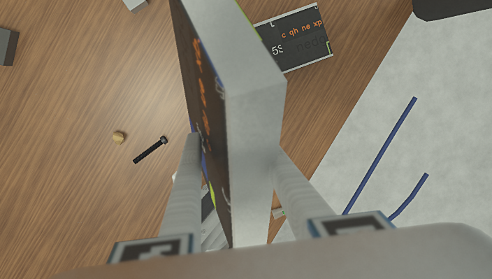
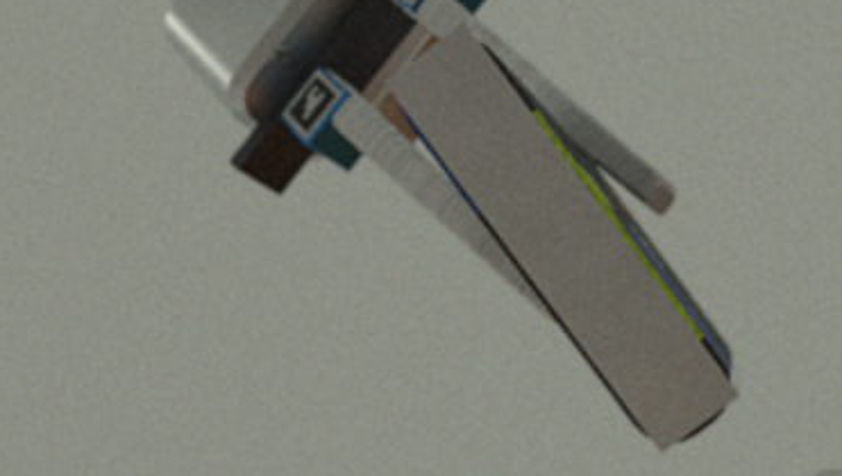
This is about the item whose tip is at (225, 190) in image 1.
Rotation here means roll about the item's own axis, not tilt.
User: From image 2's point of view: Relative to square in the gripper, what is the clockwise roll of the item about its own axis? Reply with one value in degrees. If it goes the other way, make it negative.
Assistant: 14
